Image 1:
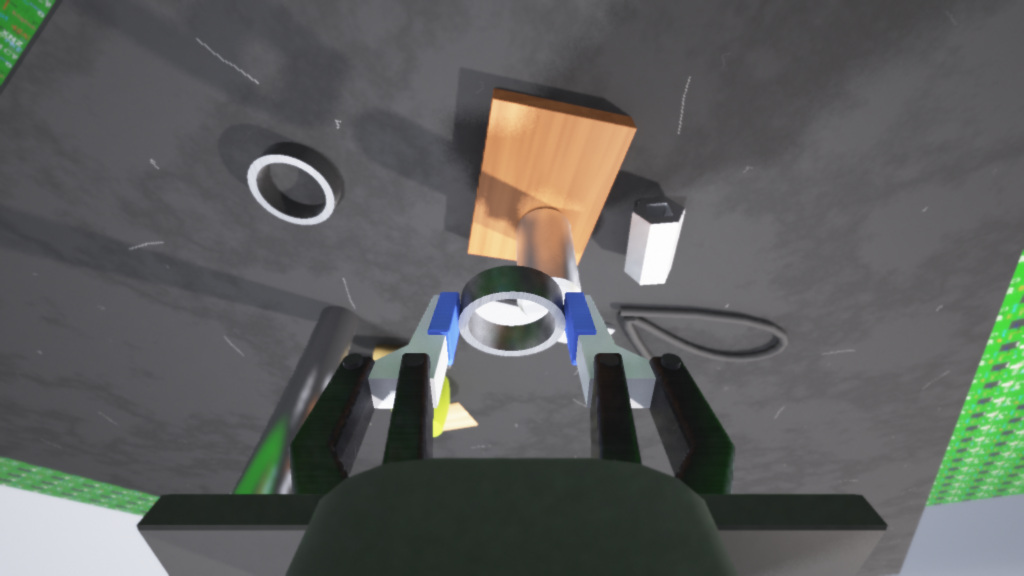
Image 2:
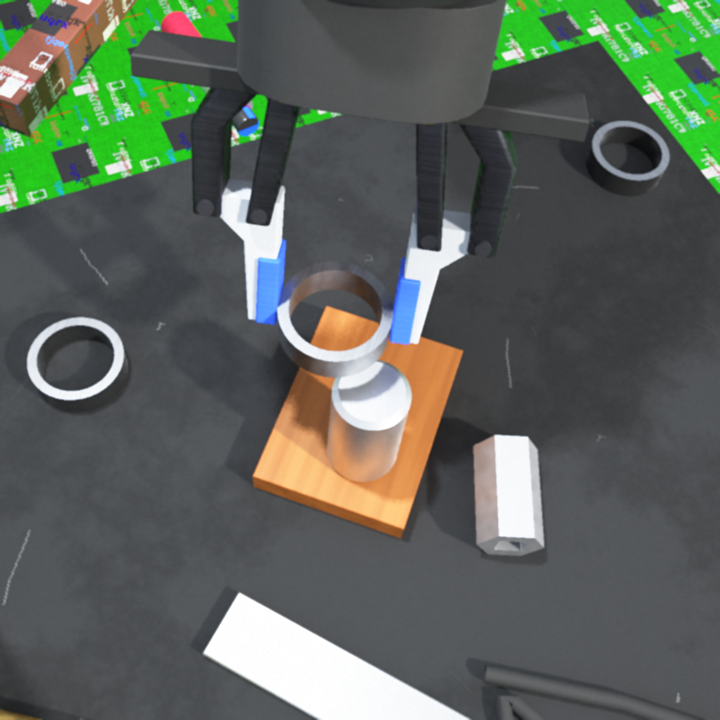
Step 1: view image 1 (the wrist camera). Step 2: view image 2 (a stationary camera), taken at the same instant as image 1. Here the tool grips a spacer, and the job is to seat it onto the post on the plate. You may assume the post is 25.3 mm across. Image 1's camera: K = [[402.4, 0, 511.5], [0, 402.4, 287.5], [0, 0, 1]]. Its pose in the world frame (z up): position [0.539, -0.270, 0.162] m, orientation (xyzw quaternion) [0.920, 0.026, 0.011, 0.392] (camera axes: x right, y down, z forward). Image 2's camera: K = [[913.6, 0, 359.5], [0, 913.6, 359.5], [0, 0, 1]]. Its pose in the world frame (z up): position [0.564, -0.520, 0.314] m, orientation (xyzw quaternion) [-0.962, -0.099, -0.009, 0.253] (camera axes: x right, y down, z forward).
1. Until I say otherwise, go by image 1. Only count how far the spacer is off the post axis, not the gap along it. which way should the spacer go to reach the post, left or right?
right

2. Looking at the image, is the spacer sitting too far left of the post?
Yes

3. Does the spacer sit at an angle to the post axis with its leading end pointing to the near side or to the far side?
Near side

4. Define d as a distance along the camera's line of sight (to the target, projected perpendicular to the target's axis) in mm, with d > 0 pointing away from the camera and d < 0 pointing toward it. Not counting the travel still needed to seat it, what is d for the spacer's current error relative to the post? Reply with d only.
-15.1

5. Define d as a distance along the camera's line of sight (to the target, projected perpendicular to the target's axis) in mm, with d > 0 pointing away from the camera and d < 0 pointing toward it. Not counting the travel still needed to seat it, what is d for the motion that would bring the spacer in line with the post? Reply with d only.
15.1
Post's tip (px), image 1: (549, 304)
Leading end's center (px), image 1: (511, 300)
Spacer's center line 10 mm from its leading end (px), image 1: (512, 323)
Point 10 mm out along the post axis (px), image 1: (551, 324)
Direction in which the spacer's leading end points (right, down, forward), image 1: [0.00, -0.74, 0.67]
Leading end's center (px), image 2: (334, 328)
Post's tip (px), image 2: (372, 390)
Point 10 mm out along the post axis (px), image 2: (374, 376)
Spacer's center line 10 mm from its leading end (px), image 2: (335, 312)
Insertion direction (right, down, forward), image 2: [-0.07, 0.49, 0.87]
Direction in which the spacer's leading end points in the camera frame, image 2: [-0.07, 0.46, 0.89]
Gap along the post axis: 10.9 mm
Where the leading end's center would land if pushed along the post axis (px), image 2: (332, 345)
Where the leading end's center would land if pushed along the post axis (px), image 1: (511, 278)

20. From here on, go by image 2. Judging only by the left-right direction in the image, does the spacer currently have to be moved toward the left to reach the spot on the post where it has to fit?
No

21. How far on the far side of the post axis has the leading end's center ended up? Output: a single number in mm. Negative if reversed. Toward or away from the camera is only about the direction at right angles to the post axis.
14.6

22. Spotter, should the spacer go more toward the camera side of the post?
Yes
